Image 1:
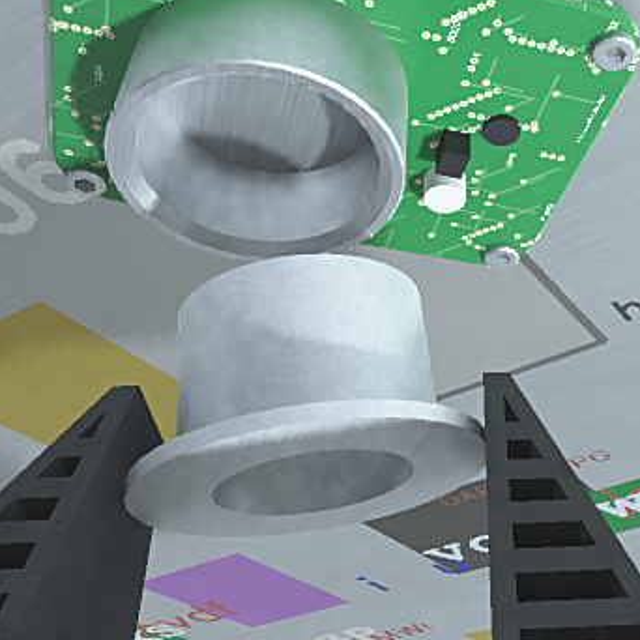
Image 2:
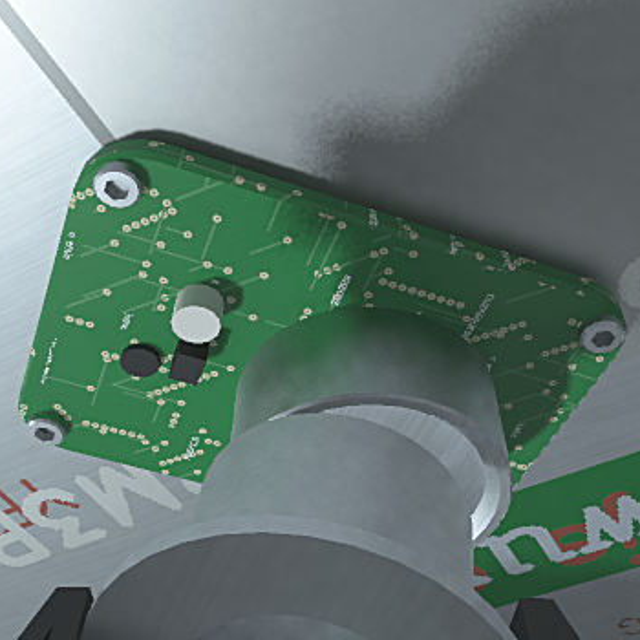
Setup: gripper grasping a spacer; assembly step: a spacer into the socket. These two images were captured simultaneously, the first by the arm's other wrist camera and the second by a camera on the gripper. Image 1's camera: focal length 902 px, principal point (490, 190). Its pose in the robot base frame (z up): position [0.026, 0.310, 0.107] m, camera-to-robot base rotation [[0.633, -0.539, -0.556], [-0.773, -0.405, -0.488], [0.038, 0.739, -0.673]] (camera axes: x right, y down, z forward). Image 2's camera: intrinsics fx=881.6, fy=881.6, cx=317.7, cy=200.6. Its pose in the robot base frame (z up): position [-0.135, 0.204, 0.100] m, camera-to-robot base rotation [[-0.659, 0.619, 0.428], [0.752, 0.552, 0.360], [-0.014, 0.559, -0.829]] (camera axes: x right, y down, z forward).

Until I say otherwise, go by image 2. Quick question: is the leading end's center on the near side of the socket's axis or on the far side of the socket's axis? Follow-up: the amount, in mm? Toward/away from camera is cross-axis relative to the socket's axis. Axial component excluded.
near side, 13 mm
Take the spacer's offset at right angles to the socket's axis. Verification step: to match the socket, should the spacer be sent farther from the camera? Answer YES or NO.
YES
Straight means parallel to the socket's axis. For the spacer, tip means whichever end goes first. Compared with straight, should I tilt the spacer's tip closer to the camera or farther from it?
Closer to the camera.
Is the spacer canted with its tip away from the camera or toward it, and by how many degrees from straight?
Tip away from the camera, 10°
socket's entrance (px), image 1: (258, 175)
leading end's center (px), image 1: (302, 314)
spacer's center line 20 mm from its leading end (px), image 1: (313, 458)
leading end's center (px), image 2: (333, 524)
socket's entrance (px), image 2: (368, 496)
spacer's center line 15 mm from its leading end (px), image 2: (313, 633)
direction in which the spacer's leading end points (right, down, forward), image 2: [0.15, -0.41, 0.90]
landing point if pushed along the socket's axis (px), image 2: (333, 431)
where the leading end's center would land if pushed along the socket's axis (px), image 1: (312, 234)
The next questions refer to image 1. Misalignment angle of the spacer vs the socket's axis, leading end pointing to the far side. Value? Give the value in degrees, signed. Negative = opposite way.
-7
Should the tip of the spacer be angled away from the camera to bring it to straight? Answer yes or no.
yes
